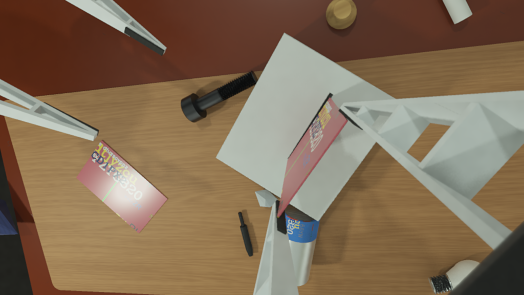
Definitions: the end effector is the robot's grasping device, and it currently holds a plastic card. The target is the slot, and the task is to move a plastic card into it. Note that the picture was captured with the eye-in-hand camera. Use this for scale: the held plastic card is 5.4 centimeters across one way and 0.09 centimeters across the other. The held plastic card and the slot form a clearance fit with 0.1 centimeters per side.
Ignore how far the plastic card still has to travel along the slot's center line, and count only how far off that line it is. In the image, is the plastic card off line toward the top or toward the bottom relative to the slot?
Toward the bottom
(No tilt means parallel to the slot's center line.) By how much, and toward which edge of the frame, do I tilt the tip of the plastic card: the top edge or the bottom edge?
2° toward the bottom edge
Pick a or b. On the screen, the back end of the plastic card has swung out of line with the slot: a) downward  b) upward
a
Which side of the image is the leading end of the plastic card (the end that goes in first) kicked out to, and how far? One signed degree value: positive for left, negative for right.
3°
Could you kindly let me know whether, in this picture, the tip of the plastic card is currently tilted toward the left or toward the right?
The tip is tilted toward the left.
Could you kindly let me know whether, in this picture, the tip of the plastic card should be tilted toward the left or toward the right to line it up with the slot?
The tip should be tilted toward the right.
